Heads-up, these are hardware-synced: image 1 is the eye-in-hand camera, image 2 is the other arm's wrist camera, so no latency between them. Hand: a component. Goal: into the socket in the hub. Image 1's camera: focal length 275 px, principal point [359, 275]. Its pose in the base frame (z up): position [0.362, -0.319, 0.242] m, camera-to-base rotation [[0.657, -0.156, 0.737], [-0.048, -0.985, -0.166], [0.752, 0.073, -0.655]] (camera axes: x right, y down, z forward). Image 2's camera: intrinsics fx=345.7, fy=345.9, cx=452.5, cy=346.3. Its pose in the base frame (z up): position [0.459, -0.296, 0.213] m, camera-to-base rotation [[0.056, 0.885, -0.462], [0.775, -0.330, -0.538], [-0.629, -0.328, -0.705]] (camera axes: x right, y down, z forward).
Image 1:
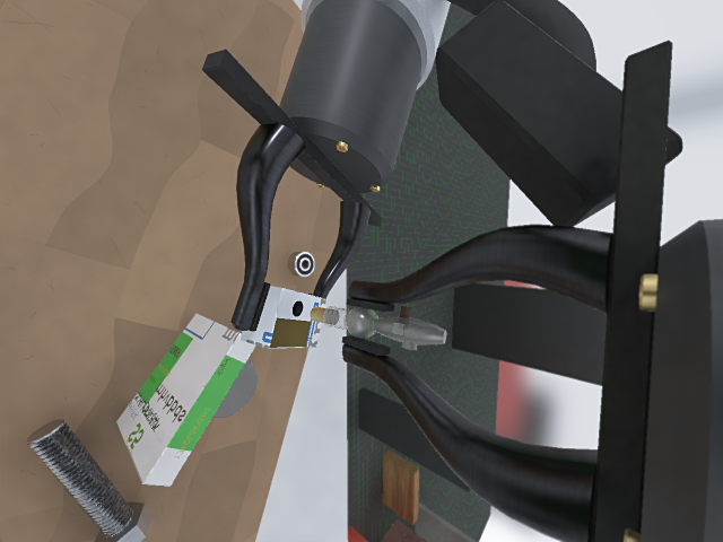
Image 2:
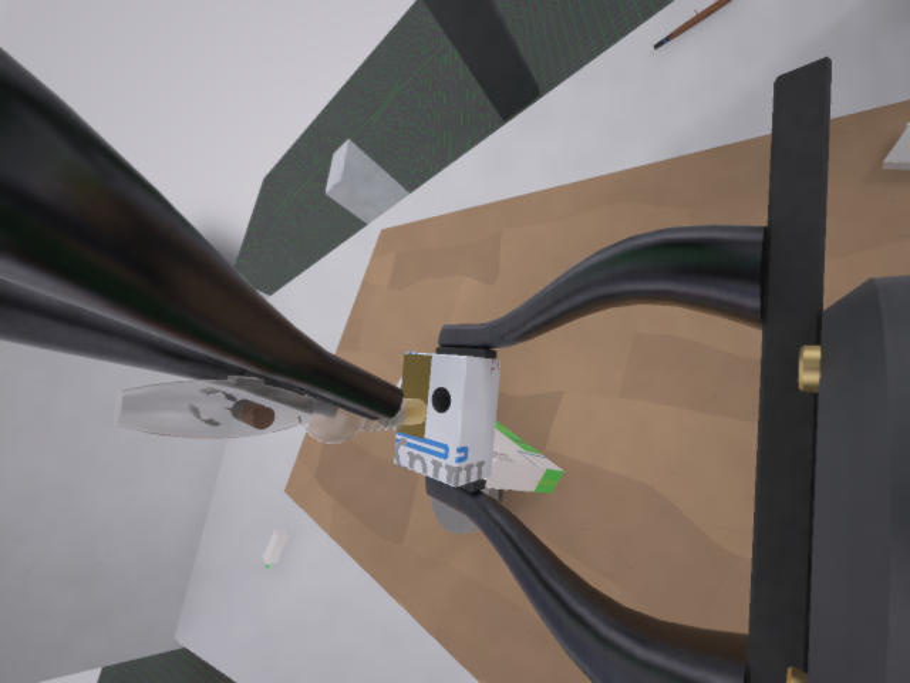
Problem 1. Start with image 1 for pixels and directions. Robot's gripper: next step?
Tilt the component's rear end 3 deg away from the camera, pivoting on its tip. Shift the component 0.07 cm up in the image and 0.29 cm towards the camera. Then push it straight in.
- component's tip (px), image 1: [314, 313]
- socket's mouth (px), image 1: [297, 308]
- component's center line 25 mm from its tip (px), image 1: [365, 322]
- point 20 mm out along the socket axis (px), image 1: [337, 316]
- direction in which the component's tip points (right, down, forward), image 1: [-0.86, -0.07, 0.50]
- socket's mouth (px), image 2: [441, 400]
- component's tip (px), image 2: [418, 411]
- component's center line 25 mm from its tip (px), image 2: [328, 410]
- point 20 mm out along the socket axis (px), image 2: [379, 401]
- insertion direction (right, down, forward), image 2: [0.65, 0.10, 0.75]
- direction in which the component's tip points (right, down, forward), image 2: [0.63, 0.15, 0.76]
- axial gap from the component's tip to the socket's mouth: 0.71 cm
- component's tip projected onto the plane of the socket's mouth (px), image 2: [438, 410]
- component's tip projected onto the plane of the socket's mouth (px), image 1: [301, 311]
